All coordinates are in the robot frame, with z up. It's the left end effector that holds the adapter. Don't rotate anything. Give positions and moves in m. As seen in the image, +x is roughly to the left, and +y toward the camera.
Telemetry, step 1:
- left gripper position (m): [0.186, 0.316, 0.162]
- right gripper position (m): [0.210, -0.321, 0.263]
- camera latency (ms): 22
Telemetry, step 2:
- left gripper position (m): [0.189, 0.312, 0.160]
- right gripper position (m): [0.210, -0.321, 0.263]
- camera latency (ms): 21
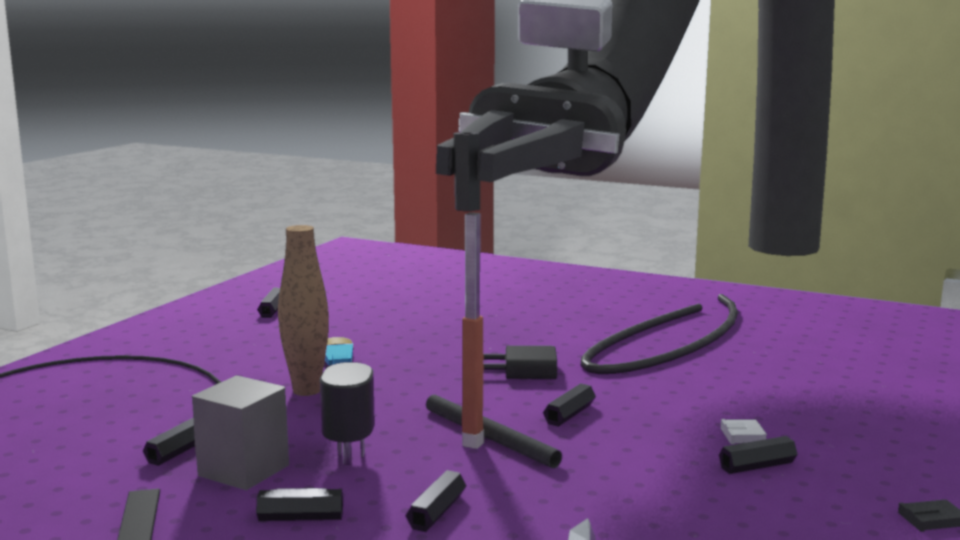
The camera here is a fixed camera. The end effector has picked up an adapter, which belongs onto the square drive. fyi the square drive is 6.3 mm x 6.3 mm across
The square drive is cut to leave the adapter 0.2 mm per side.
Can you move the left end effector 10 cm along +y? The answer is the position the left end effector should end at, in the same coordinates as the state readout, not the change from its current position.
[0.189, 0.412, 0.160]
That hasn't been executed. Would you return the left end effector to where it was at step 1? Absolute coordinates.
[0.186, 0.316, 0.162]
